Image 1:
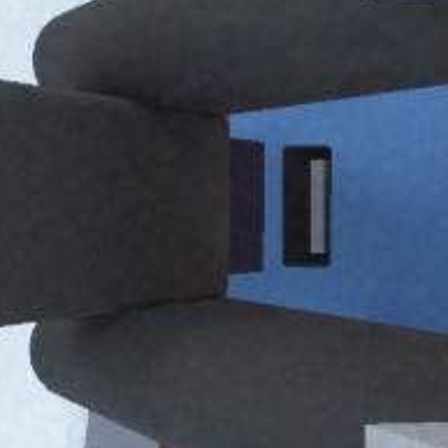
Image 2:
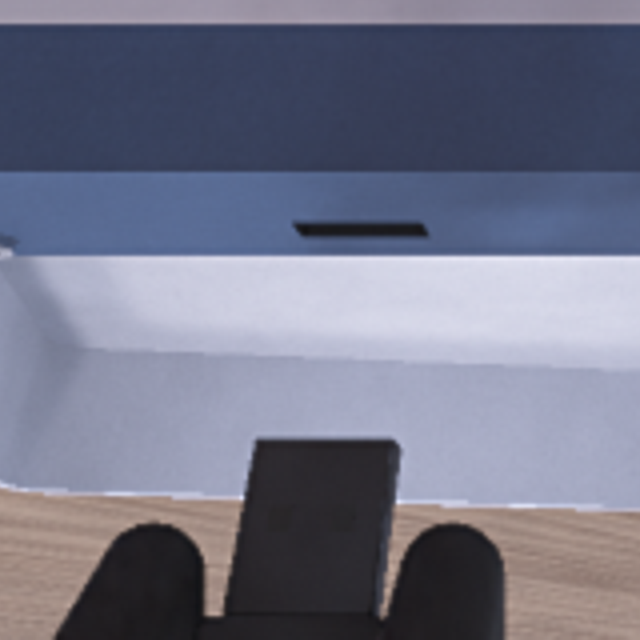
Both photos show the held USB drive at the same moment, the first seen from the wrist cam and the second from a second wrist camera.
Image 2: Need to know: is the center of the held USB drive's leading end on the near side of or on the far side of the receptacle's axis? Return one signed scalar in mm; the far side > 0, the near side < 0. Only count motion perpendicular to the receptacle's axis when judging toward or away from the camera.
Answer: 0
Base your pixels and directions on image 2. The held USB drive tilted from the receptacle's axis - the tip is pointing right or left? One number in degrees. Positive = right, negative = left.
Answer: 0
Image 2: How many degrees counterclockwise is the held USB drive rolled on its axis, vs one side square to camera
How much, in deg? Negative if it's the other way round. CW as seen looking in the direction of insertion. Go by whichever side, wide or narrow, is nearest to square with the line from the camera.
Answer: +13
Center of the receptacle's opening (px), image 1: (306, 206)
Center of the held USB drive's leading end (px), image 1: (241, 206)
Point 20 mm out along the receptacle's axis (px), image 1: (231, 205)
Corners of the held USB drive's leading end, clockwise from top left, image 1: (219, 141), (265, 140), (264, 272), (218, 270)
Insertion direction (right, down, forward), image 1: [0.58, 0.02, 0.81]
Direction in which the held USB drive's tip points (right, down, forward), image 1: [0.58, 0.02, 0.81]
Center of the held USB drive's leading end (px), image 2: (329, 441)
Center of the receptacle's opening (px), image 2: (361, 230)
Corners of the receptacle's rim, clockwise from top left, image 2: (289, 222), (423, 222), (431, 238), (302, 238)
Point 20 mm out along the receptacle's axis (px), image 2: (321, 482)
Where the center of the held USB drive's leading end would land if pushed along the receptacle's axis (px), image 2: (363, 231)
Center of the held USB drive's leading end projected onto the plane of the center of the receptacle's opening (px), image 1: (304, 207)
